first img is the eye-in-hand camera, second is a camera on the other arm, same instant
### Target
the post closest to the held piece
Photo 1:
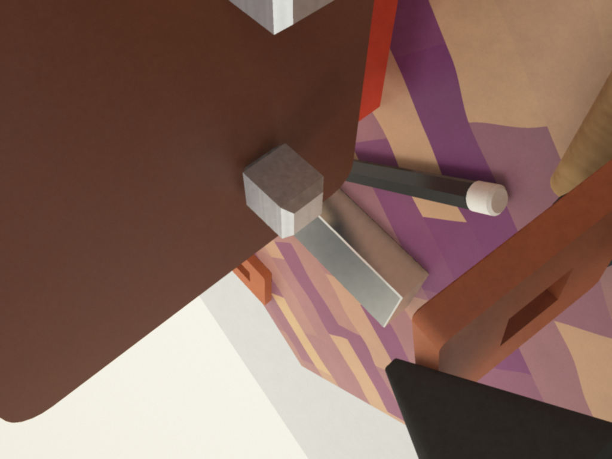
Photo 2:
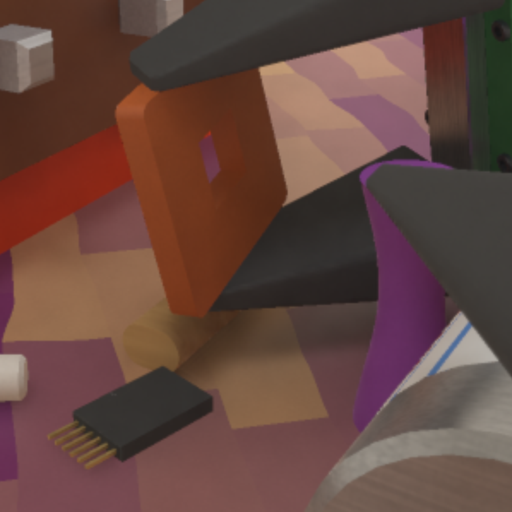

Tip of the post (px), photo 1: (308, 213)
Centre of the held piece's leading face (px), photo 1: (509, 283)
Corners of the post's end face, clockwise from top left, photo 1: (294, 213), (323, 192), (321, 213), (294, 234)
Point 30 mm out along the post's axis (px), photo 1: (407, 304)
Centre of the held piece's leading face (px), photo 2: (196, 156)
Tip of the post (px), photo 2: (41, 62)
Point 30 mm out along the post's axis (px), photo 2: (143, 79)
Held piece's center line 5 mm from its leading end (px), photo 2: (216, 157)
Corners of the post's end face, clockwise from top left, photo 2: (28, 49), (52, 40), (54, 74), (30, 84)
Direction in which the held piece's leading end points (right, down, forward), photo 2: [-0.85, 0.05, 0.53]
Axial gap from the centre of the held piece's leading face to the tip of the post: 42 mm
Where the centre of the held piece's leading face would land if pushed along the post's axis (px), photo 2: (54, 126)
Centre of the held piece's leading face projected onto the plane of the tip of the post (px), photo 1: (363, 164)
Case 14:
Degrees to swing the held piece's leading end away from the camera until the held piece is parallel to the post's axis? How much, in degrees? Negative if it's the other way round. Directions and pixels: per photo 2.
1
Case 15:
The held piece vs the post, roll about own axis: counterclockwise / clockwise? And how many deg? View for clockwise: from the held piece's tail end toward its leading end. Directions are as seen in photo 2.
11 deg counterclockwise
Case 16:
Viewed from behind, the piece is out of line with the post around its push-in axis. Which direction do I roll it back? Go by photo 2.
Clockwise
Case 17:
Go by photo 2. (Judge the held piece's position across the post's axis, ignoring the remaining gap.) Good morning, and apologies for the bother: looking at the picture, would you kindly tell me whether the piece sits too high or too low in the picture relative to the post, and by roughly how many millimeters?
Too low, by 15 mm
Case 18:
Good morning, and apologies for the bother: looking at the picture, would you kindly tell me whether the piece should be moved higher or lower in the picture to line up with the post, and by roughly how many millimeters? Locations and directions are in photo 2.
Higher, by 15 mm
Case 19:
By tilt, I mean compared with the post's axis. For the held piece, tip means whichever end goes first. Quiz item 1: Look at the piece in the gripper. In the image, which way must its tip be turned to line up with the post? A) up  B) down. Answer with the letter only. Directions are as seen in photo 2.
A
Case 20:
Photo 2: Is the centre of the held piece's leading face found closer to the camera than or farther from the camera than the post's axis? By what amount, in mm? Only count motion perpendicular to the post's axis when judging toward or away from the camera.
10 mm farther
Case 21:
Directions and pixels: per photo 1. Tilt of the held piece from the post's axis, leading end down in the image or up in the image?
Up
